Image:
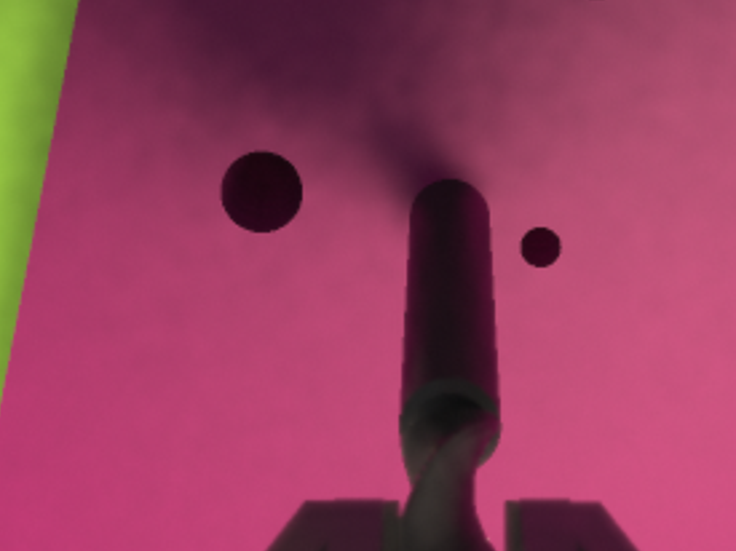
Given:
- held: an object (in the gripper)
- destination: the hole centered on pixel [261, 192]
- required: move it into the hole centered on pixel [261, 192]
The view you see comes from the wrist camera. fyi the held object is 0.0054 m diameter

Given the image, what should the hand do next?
Swing the object's back end 2.8 degrees toward the viewer, pivoting on its leading end. Move the object 12.9 mm to the left. Then slide it straight in.
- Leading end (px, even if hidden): x=449, y=214
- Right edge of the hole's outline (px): x=302, y=198
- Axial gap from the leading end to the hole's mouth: 0.3 mm
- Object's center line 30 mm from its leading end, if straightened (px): x=449, y=414
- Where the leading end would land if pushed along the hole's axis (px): x=449, y=213
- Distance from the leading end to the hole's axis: 12.9 mm
